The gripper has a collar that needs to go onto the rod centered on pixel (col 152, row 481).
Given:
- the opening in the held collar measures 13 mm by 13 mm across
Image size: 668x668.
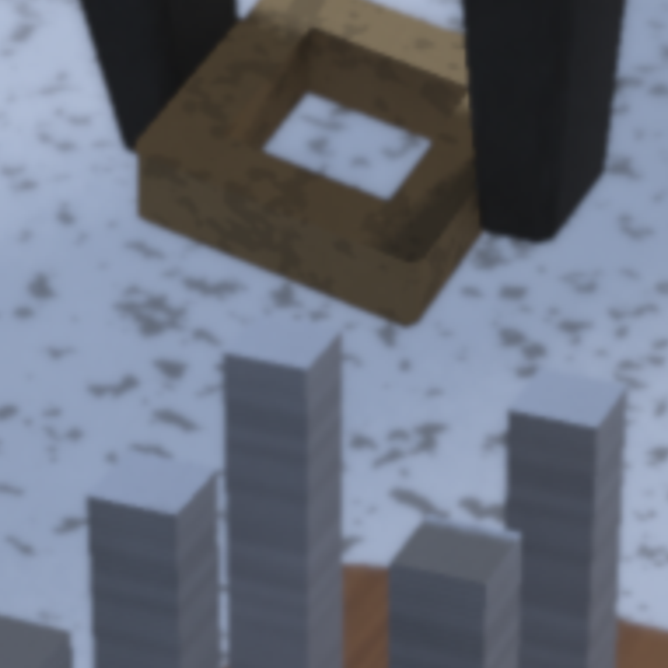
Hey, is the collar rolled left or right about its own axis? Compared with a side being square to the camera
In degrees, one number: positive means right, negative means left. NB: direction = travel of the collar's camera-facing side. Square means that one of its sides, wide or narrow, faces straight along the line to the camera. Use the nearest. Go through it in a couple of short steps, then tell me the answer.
Across its bottom, its midline runs from [208, 124] to [485, 235]
Square to the camera, that would run from [188, 170] to [501, 187]
So it's rolled about 26° left
=> -26
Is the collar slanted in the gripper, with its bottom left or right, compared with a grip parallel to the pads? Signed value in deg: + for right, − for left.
-11
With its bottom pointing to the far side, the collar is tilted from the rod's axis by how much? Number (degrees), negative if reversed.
19
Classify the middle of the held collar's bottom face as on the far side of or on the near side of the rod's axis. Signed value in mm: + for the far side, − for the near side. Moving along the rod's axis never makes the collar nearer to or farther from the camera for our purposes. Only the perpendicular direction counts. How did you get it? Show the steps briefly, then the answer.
Bottom at [344, 179], rod at [152, 481]
Gap along the axis ≈ 29.6 mm
Pushed straight on, it lands at [344, 530]
Its miss has a component of 52.0 px to the near side
Scale that way ≈ 6.67 px/mm
Offset = 52.0 / 6.67 = 7.8 mm
=> -7.8
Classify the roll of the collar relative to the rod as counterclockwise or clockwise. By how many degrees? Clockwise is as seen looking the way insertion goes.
clockwise, 5°
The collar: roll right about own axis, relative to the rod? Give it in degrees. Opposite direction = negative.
-5
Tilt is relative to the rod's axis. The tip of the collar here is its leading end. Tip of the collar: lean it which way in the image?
Right
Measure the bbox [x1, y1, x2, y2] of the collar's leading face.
[130, 35, 553, 335]
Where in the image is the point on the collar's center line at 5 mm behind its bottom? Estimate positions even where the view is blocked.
[347, 128]
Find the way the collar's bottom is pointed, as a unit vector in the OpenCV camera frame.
[-0.03, 0.68, 0.73]
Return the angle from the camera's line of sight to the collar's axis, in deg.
46°
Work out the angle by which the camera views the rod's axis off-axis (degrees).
60°
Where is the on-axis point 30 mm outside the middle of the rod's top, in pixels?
[141, 131]
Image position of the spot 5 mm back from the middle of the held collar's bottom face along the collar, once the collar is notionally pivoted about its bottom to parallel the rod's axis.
[344, 115]
